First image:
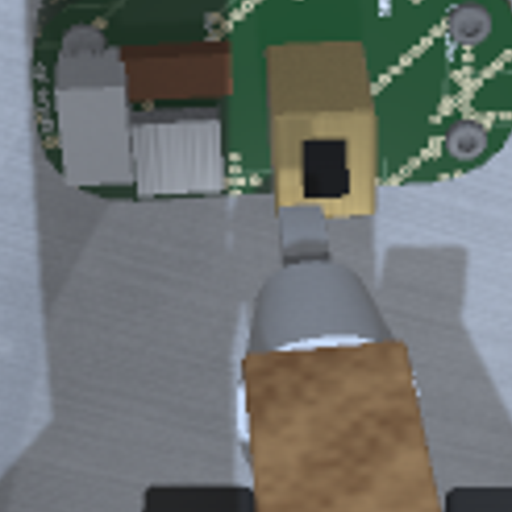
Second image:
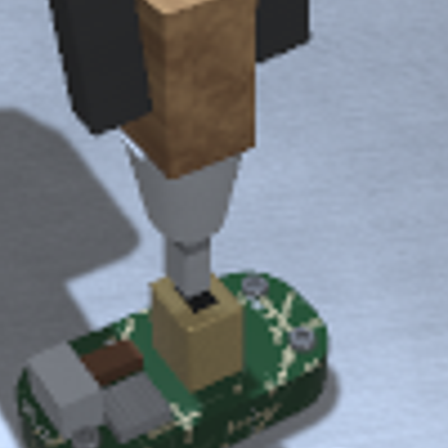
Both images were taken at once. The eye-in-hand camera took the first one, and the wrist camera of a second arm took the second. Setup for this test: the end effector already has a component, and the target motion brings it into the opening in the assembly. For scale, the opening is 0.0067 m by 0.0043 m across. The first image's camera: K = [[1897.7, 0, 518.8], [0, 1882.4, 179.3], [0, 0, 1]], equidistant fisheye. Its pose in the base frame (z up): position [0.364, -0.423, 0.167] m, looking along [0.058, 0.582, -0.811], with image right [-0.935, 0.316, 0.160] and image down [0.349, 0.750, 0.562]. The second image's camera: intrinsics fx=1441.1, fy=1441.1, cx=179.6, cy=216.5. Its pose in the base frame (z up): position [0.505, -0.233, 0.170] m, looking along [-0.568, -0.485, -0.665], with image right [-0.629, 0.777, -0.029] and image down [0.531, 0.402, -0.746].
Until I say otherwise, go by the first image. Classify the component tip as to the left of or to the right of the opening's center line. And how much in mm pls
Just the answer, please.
left, 2.9 mm
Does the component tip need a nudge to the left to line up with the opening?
no
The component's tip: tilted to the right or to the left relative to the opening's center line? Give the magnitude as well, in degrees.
left, 1 degree
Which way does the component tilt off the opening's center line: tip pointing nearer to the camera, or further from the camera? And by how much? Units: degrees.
further, 1 degree
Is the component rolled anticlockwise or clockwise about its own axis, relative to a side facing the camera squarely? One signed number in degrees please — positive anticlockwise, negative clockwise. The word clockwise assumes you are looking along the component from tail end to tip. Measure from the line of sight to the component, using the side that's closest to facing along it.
-4
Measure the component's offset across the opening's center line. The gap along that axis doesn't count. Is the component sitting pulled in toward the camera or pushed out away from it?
Pushed out away from the camera, 2.4 mm.
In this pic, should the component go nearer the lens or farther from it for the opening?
Nearer
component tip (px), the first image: (301, 232)
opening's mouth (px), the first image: (325, 168)
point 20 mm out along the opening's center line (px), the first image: (343, 300)
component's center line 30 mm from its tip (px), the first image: (333, 451)
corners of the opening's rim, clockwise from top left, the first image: (301, 139), (348, 137), (349, 196), (303, 199)
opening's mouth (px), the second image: (195, 294)
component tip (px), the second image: (187, 280)
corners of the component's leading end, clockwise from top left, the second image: (163, 272), (187, 262), (211, 288), (187, 299)
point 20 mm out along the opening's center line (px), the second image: (192, 189)
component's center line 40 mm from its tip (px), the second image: (181, 42)
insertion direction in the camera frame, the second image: [0.03, 0.75, 0.66]
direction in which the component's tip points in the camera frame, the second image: [0.02, 0.76, 0.65]
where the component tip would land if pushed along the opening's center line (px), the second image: (188, 311)
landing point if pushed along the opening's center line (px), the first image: (297, 193)
